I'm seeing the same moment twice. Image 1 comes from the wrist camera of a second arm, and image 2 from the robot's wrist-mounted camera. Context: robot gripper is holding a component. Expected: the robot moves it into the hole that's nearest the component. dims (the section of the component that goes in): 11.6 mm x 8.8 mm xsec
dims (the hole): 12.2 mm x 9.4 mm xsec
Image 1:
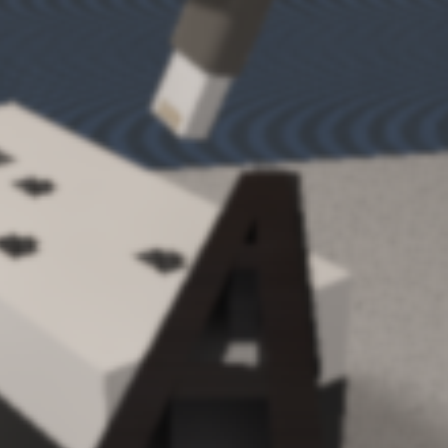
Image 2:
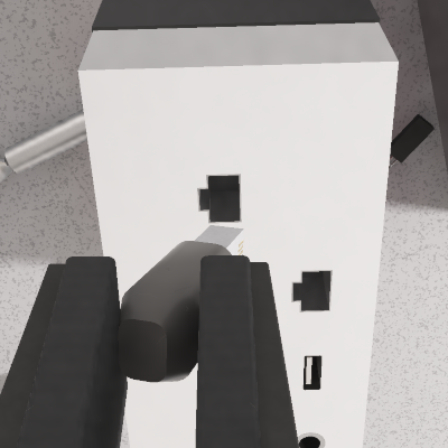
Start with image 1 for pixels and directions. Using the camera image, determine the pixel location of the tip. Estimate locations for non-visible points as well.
(178, 124)
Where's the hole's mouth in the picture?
(160, 261)
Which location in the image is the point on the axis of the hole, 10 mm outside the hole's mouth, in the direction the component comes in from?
(160, 221)
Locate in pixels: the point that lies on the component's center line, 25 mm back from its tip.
(223, 16)
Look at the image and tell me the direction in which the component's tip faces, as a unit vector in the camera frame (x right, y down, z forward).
[-0.37, 0.82, 0.43]
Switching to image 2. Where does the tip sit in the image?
(226, 255)
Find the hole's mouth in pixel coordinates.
(224, 199)
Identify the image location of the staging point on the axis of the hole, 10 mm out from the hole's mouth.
(224, 220)
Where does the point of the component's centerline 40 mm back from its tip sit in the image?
(152, 339)
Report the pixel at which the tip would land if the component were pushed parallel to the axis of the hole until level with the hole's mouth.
(225, 171)
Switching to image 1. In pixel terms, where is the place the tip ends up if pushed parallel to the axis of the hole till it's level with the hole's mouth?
(178, 272)
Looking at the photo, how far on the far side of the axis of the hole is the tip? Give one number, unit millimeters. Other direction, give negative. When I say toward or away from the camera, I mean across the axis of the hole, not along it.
-5.9
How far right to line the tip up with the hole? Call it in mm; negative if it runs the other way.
-4.0
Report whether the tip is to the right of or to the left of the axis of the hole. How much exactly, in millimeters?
Right, 4.0 mm
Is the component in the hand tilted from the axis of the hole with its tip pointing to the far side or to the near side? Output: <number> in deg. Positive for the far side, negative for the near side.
1
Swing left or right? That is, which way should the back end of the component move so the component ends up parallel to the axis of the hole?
Left
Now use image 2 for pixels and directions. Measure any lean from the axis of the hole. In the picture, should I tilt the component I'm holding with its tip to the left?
Yes
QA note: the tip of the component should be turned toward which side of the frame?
Left
